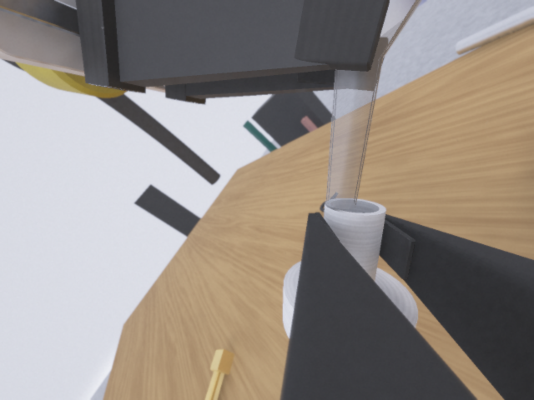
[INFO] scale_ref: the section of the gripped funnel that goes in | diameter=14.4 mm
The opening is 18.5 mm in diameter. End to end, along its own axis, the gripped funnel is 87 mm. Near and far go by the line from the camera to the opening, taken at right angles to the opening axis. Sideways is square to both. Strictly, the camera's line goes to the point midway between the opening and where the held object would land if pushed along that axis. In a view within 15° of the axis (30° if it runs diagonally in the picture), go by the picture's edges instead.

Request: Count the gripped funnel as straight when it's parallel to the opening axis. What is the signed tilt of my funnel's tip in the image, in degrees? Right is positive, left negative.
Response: -2°

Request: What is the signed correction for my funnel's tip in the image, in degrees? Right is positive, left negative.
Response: 2°

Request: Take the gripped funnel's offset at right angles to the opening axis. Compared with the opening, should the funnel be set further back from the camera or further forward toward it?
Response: Further back

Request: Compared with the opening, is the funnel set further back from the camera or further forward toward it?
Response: Further forward

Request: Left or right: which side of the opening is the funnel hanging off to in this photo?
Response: left

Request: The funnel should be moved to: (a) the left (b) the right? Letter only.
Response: b

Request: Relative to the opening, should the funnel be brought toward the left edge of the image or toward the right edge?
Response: It should be brought toward the right edge.
